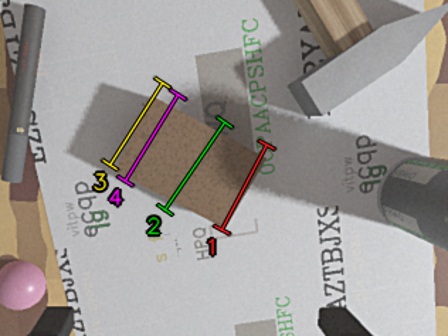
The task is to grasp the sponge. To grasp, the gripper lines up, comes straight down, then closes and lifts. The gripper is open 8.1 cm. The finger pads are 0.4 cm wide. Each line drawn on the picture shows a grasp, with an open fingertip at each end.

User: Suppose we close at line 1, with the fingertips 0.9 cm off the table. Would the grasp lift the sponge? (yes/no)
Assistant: no
